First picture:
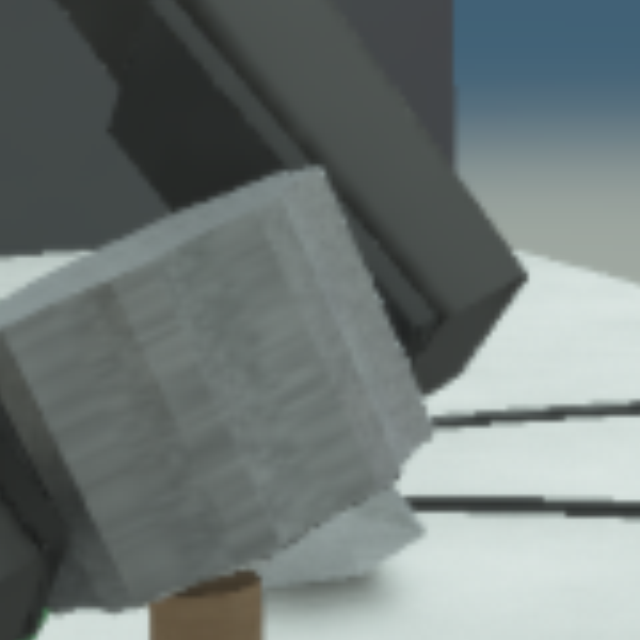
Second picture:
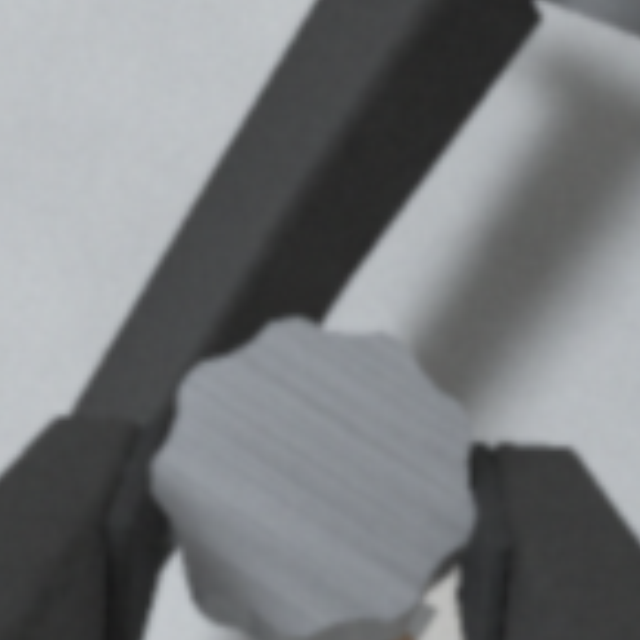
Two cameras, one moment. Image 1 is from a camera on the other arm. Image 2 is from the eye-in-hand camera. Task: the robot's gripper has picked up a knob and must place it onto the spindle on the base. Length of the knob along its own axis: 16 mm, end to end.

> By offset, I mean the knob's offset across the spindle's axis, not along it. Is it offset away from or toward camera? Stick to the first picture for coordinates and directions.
Toward
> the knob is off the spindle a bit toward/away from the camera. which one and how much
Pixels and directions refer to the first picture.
toward, 4.1 mm
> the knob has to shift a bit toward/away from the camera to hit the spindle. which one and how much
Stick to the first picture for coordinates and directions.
away, 4.1 mm
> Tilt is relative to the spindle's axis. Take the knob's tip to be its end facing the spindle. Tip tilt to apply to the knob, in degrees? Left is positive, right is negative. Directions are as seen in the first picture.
+21°
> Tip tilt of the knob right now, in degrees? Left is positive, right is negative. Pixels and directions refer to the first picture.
-21°
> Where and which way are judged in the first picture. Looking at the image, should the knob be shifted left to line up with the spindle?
Yes
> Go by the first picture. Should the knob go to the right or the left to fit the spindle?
It should go to the left.
